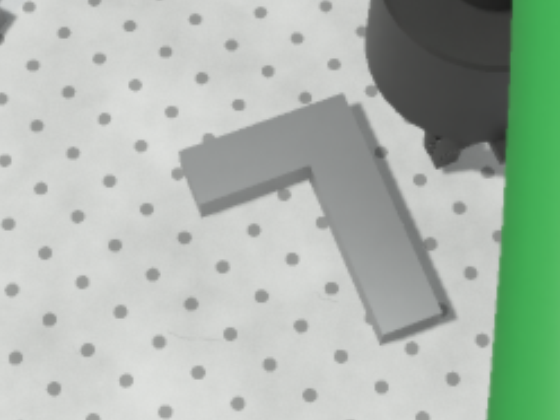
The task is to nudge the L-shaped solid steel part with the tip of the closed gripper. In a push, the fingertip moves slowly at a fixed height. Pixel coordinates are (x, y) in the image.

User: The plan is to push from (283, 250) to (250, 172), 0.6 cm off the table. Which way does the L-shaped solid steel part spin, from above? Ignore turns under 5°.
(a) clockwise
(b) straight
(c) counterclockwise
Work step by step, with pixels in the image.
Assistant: In the image, it goes mostly up.
The center of mass is at (323, 200).
The push's line passes left of the center of mass.
Pushing up, left of the center of mass, turns it clockwise.
Answer: a
